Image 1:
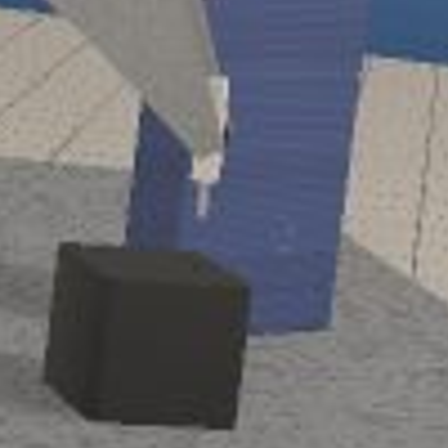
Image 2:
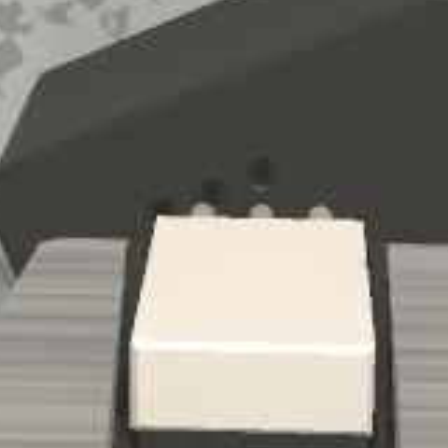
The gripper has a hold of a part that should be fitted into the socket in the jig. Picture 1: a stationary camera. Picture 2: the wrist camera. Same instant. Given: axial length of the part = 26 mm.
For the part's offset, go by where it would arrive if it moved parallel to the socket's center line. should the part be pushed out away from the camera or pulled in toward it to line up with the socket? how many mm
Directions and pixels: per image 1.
pushed out away from the camera, 3.3 mm
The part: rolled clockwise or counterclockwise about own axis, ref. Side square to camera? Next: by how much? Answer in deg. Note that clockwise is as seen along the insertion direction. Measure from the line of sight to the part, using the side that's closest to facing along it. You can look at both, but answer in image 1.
Hard to tell from this view: probably between 30° clockwise and 18° counterclockwise. A closer look or another angle would help.
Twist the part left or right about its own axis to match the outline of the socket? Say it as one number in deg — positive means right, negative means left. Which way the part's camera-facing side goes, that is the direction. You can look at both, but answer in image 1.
+24
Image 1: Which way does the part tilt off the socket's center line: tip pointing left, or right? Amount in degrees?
right, 1°
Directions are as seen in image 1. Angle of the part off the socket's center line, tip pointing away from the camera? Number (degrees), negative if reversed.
-1
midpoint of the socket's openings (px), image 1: (188, 263)
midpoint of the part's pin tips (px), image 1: (201, 215)
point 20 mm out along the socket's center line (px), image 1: (200, 160)
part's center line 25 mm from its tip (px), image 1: (214, 84)
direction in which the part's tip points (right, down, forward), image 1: [-0.09, 0.99, 0.08]
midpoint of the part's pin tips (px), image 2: (261, 215)
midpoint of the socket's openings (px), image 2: (212, 194)
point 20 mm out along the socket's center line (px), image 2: (204, 297)
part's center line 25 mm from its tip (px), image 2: (252, 380)
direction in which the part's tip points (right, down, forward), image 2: [0.04, -0.23, 0.97]
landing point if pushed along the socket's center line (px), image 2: (261, 169)
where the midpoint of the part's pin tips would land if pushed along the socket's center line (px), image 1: (195, 267)
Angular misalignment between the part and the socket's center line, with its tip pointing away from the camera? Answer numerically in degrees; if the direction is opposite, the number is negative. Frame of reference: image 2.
-1
